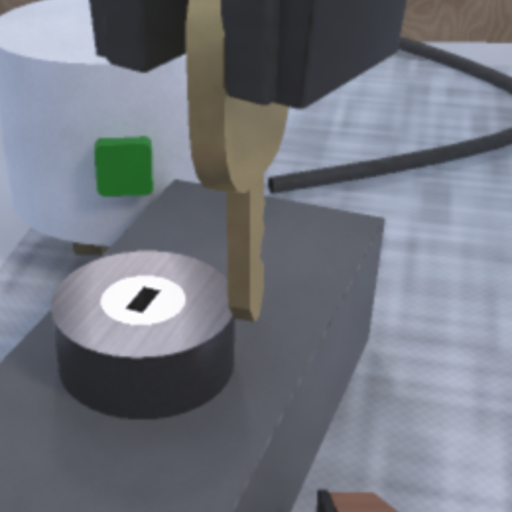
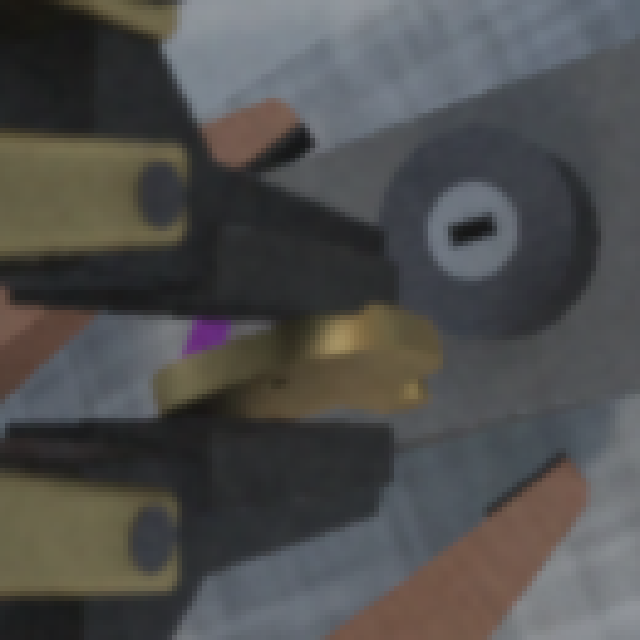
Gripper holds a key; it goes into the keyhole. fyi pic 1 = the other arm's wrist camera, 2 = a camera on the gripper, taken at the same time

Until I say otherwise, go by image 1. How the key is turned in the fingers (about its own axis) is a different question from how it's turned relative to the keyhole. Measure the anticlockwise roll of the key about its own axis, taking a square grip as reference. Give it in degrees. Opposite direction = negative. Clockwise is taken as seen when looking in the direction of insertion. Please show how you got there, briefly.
Across its tip, its midline runs from [236, 315] to [257, 318]
Square in the fingers, that would run from [237, 313] to [255, 320]
So it's rolled about 18° anticlockwise
Answer: 18
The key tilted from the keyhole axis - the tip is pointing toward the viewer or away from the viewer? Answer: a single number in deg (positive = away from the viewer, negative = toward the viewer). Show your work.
Tip at [246, 317]
20 mm back along its center line: [246, 166]
If it were straight, that would be at [251, 173]
The difference has a component of 8.4 px away from the viewer
At about 4.01 px/mm, that's 8.4 / 4.01 = 2.1 mm
Its tail end leans asin(2.1 / 20) = 6° that way, so its tip points toward the viewer
Answer: -6
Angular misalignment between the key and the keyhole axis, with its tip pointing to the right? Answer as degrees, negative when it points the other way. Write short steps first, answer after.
Tip at [246, 317]
20 mm back along its center line: [246, 166]
If it were straight, that would be at [251, 173]
The difference has a component of 4.8 px to the left
At about 8.82 px/mm, that's 4.8 / 8.82 = 0.5 mm
Its tail end leans asin(0.5 / 20) = 1° that way, so its tip points to the right
Answer: 1
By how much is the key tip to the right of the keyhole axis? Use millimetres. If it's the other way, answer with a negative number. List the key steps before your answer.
Tip at [246, 317], keyhole at [143, 299]
Gap along the axis ≈ 8.4 mm
Pushed straight in, it lands at [244, 368]
Its miss has a component of 100.8 px to the right
Scale that way ≈ 7.19 px/mm
Offset = 100.8 / 7.19 = 14.0 mm
Answer: 14.0
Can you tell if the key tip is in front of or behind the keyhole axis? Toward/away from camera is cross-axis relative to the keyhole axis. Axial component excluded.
In front
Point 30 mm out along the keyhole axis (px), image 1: [133, 105]
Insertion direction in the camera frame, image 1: [0.03, 0.81, 0.59]
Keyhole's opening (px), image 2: [472, 230]
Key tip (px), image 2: [415, 396]
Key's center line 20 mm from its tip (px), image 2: [349, 383]
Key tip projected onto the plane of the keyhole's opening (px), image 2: [442, 395]
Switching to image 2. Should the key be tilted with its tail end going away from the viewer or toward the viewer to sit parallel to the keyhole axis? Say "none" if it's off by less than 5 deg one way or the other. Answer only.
none
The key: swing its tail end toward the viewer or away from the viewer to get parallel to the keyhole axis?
Away
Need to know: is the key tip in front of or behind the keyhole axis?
Behind
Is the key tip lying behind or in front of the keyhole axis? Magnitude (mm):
1.3 mm behind
